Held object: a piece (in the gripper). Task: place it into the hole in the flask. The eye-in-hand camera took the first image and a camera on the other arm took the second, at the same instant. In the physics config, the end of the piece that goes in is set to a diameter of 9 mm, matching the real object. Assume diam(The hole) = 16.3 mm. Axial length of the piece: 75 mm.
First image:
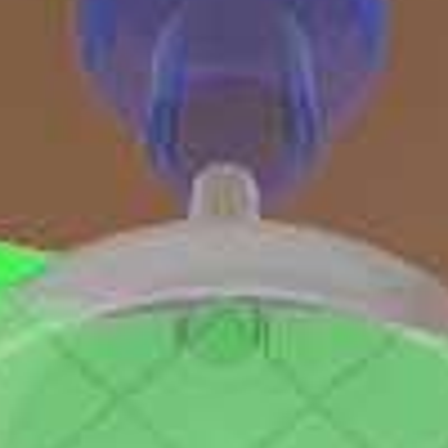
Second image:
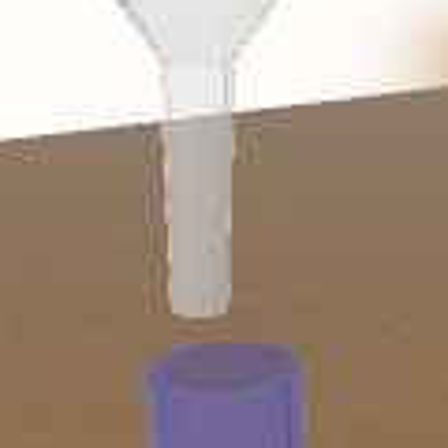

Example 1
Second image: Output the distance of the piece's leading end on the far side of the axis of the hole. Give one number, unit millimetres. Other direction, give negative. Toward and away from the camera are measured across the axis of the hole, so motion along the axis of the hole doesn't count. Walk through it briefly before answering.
The second image: tip at (199, 308), hole at (224, 365)
The first image: tip at (224, 191), hole at (232, 137)
Let g be the gap along the axis, d the offset away from the second image's camera, and s the offset to the right in the second image
s ≈ -2.7 mm
In the second image it looks 7.5 mm out along the axis: 0.93 g + 0.36 d = 7.5
In the first image it looks -0.9 mm across the axis (right is positive): -0.95 d - 0.3 s = -0.9
Solving: g = 7.4 mm, d = 1.8 mm
=> 1.8
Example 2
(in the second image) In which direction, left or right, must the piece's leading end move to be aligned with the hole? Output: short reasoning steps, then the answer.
Tip at (199, 308), hole at (224, 365)
Gap along the axis ≈ 7.3 mm
Pushed straight in, it lands at (202, 362)
Its miss has a component of 21.5 px left
Scale that way ≈ 7.91 px/mm
Offset = 21.5 / 7.91 = 2.7 mm
=> right
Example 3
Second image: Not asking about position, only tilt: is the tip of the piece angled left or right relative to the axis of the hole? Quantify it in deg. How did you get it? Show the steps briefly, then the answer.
Tip at (199, 308)
30 mm back along its center line: (197, 73)
If it were straight, that would be at (186, 73)
The difference has a component of 11.1 px right
At about 8.38 px/mm, that's 11.1 / 8.38 = 1.3 mm
Its back end leans asin(1.3 / 30) = 2° that way, so its tip points left
=> left, 2°
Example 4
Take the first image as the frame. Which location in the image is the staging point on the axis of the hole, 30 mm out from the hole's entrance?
(233, 269)
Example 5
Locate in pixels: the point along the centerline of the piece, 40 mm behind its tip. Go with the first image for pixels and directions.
(221, 380)
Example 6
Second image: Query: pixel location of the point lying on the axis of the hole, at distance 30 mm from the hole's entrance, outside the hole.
(212, 134)
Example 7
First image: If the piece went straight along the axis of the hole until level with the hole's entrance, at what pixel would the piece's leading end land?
(225, 162)
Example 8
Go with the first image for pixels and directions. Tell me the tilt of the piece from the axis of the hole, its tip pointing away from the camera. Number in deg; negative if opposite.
3
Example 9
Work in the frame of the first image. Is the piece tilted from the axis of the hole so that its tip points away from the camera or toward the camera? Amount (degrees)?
away, 3°
